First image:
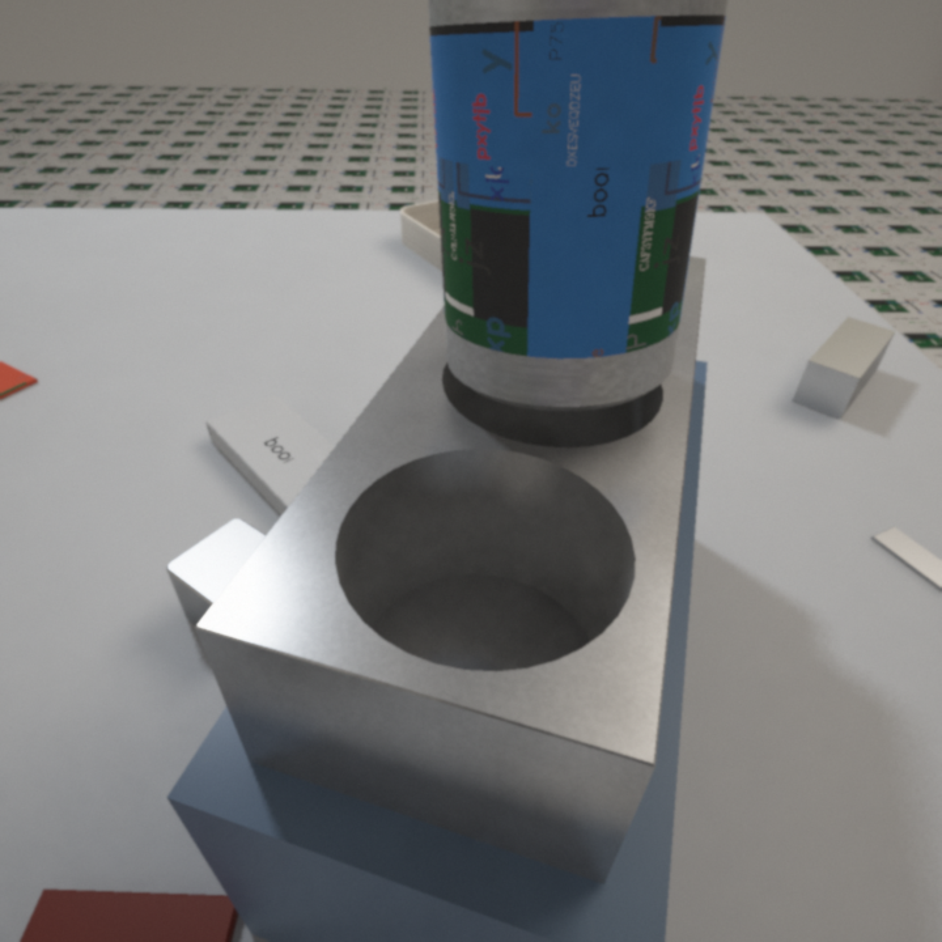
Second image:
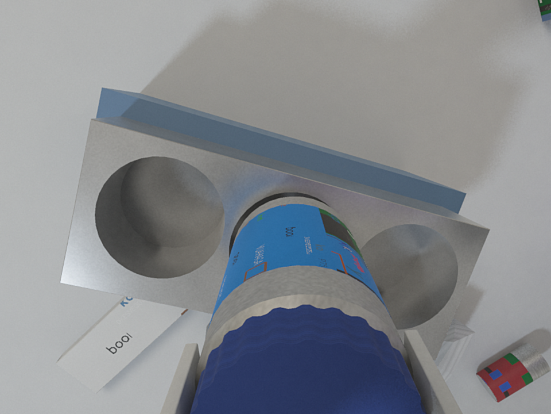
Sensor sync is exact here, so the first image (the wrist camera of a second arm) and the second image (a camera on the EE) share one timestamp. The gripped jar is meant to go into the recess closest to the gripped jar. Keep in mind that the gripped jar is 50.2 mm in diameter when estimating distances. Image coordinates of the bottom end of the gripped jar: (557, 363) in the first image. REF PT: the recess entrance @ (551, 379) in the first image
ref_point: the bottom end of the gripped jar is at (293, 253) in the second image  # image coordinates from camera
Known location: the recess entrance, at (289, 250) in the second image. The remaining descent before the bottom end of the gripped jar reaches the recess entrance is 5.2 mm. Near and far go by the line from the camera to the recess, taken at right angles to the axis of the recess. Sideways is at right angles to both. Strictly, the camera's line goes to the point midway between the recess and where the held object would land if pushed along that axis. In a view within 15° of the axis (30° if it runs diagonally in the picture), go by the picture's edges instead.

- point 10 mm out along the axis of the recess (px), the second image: (292, 259)
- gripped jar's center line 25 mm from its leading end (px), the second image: (295, 281)
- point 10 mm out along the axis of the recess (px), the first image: (556, 341)
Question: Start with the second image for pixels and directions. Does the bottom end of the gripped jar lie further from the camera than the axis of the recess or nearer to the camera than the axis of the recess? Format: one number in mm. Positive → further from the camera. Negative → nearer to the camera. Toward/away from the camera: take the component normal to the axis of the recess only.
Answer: -0.3
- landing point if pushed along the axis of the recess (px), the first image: (555, 382)
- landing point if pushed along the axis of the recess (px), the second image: (291, 249)
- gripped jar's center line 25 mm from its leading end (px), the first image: (562, 251)
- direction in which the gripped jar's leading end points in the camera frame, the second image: [0.01, -0.30, 0.96]
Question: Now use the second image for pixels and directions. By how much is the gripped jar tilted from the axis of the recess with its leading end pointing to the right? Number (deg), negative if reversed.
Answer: +8
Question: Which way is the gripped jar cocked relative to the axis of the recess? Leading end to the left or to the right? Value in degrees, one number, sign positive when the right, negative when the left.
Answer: +8
